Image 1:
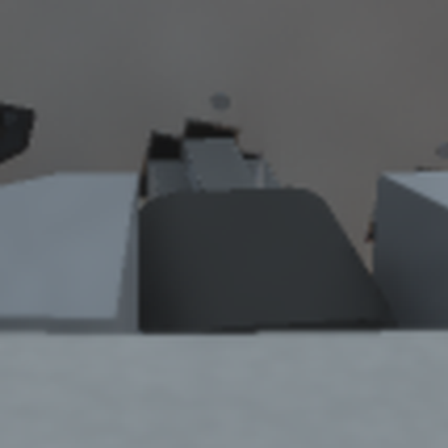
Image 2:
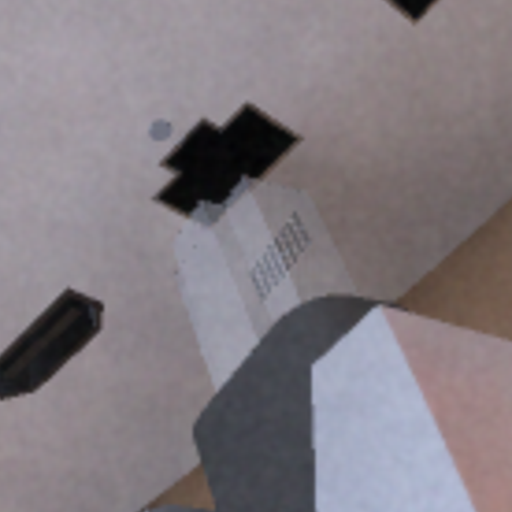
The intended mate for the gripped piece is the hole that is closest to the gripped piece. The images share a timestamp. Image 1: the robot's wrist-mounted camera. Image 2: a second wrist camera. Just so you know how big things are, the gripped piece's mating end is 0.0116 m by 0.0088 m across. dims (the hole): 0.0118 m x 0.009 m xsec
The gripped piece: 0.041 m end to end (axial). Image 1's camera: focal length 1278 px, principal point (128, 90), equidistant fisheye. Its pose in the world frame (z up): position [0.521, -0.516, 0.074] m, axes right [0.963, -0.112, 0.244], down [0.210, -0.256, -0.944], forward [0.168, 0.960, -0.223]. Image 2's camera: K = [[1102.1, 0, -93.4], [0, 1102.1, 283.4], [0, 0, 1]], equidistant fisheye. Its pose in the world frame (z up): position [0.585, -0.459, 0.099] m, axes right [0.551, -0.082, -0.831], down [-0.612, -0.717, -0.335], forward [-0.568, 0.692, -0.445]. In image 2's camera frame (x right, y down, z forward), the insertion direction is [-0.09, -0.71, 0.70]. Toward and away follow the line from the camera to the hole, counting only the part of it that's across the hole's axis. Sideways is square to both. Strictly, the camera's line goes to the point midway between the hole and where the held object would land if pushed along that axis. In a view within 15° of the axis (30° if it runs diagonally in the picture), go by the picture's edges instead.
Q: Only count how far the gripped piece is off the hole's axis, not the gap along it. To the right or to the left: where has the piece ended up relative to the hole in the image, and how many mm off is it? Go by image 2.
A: To the left, 1.4 mm
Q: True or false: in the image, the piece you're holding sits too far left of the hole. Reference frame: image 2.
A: True
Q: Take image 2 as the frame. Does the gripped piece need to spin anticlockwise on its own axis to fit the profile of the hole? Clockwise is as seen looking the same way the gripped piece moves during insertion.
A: No
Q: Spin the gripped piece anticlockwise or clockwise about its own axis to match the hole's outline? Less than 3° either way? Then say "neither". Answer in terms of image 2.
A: Clockwise
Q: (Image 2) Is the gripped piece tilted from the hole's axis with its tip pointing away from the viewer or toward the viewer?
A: Toward
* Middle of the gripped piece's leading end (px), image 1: (206, 189)
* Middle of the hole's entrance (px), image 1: (199, 175)
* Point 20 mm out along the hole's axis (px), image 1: (238, 245)
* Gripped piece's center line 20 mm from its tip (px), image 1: (240, 275)
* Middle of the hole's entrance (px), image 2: (227, 168)
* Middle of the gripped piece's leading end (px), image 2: (239, 231)
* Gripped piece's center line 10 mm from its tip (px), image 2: (278, 323)
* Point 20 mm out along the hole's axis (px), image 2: (303, 336)
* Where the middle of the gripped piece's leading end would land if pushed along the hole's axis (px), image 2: (212, 171)
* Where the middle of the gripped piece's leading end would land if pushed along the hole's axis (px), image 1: (192, 165)
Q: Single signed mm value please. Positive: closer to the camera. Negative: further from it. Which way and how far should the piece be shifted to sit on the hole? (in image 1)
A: -1.4
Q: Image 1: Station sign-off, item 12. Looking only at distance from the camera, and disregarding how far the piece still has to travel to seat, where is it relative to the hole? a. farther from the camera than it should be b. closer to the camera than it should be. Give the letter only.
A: b
